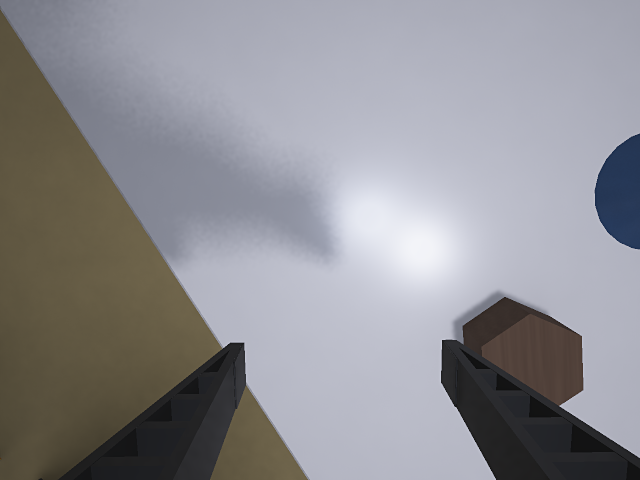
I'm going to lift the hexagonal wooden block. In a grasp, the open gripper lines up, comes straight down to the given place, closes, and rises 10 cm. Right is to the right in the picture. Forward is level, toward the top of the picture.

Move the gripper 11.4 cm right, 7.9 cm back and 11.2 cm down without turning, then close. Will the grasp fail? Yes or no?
Yes

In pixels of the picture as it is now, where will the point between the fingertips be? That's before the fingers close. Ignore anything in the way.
(512, 408)
